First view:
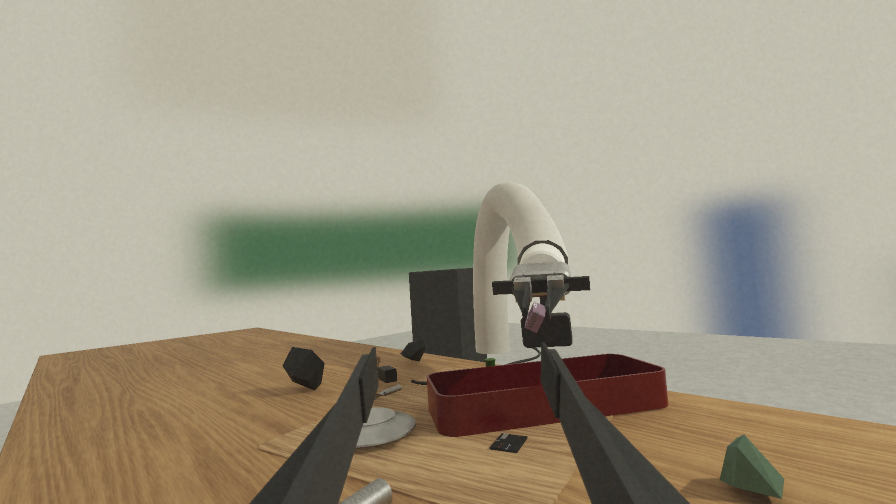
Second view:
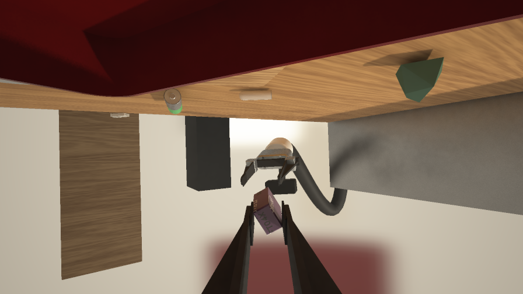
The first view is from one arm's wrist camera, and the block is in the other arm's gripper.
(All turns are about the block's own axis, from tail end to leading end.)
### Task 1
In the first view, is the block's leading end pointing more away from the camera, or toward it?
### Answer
Toward
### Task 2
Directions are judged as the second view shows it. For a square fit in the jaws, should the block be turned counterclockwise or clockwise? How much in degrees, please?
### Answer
Clockwise, 29°
